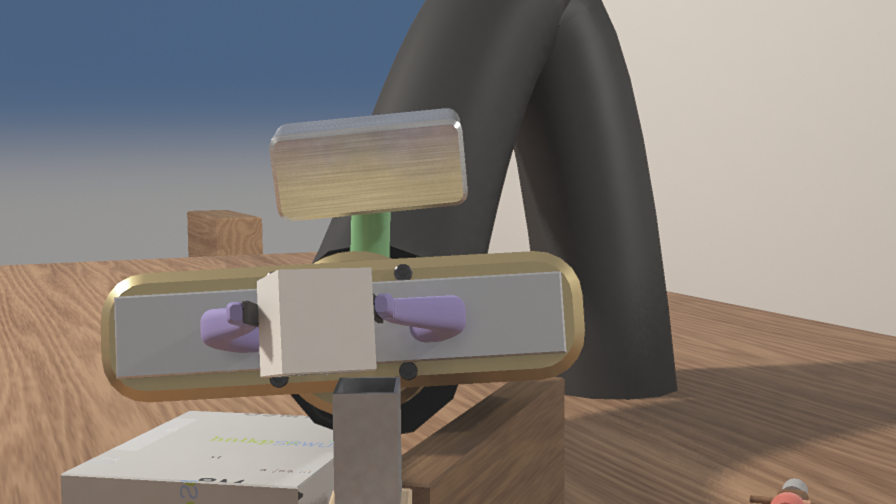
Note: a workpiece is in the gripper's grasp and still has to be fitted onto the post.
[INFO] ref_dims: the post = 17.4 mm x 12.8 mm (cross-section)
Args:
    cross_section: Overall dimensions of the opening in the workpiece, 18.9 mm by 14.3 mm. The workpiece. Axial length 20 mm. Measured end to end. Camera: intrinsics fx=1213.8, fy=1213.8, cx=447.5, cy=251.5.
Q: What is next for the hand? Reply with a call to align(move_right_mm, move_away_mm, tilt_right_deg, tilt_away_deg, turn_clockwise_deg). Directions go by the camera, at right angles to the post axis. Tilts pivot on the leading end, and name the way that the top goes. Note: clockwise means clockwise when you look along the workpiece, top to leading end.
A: align(10.3, -0.1, 2, -11, 19)
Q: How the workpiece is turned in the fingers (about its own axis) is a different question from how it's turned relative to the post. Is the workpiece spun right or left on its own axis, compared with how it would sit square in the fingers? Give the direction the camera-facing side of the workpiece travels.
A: Right
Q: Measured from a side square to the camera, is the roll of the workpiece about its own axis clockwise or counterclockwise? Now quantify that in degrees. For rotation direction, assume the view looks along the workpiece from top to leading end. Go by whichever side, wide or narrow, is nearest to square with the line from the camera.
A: 13 degrees counterclockwise
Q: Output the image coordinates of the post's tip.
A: (367, 385)
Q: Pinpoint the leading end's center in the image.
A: (316, 374)
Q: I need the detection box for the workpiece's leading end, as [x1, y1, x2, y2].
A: [260, 370, 376, 377]
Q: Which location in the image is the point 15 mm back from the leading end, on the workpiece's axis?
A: (313, 300)
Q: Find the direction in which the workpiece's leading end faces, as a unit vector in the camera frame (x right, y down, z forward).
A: [0.06, 0.99, -0.11]
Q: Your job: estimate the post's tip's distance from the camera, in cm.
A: 25.0 cm
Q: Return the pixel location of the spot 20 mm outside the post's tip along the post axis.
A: (365, 287)
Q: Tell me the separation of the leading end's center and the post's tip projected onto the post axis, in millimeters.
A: 2.5
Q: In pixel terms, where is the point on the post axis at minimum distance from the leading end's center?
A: (367, 372)
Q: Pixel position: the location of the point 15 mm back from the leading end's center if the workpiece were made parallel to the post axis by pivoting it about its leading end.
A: (315, 301)
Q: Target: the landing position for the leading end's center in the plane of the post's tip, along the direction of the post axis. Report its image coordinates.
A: (317, 386)
